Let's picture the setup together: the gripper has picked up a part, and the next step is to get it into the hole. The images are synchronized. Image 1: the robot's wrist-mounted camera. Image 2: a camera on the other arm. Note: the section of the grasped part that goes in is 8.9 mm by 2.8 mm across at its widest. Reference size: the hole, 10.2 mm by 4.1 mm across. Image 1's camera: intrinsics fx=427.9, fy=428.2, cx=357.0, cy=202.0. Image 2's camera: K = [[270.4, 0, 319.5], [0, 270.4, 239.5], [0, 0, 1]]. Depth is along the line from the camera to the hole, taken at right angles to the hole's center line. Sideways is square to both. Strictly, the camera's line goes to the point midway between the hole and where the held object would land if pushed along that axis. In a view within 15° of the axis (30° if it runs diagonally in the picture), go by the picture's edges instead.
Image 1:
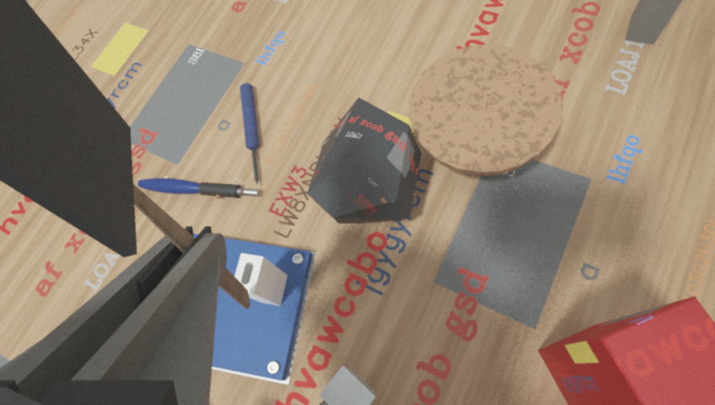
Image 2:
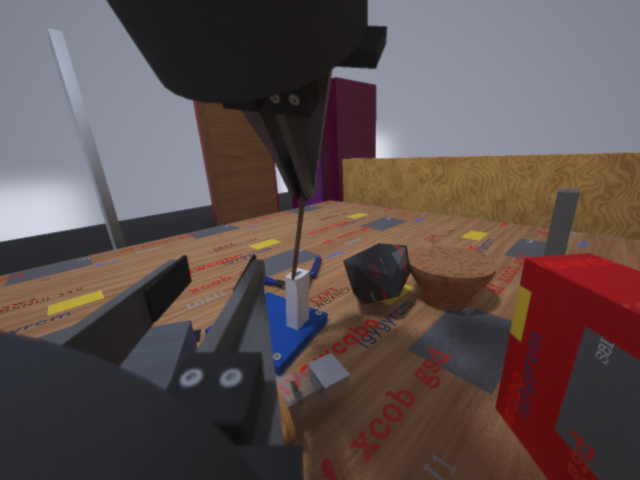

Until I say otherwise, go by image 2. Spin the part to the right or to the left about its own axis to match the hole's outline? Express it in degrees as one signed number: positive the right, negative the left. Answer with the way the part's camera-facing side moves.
-25
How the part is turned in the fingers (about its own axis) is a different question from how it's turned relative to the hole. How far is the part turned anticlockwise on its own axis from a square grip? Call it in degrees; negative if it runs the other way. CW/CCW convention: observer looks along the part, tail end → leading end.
+15
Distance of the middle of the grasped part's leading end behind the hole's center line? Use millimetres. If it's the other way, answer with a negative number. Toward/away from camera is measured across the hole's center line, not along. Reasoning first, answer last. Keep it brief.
Image 2: leading end at x=293, y=279, hole at x=297, y=273
Image 1: leading end at x=247, y=300, hole at x=247, y=273
Let g be the gap along the axis, d the offset away from image 2's camera, and s the offset to the right in image 2
s ≈ -3.1 mm
In image 2 it looks -3.5 mm out along the axis: 0.88 g + 0.47 d = -3.5
In image 1 it looks 9.7 mm across the axis (down is positive): -0.6 d - 0.8 s = 9.7
Solving: g = 2.4 mm, d = -12.0 mm
=> -12.0
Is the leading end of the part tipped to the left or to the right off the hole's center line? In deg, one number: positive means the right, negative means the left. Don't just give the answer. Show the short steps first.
Leading end at x=293, y=279
50 mm back along its center line: x=301, y=209
If it were straight, that would be at x=291, y=209
The difference has a component of 9.7 px to the right
At about 1.57 px/mm, that's 9.7 / 1.57 = 6.2 mm
Its tail end leans asin(6.2 / 50) = 7° that way, so its leading end points to the left
=> -7
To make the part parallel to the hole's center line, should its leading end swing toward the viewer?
No
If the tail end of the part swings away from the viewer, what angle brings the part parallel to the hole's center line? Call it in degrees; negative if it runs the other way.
-2
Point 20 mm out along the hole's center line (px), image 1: x=230, y=263
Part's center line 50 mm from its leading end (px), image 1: x=211, y=266
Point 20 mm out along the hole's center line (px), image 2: x=297, y=249
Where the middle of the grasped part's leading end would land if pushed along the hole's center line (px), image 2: x=293, y=282
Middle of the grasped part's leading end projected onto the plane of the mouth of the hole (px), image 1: x=249, y=301
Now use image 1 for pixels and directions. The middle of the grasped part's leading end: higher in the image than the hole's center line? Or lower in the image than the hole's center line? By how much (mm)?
Lower, 10.2 mm
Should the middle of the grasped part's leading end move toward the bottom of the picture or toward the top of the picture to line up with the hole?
Up
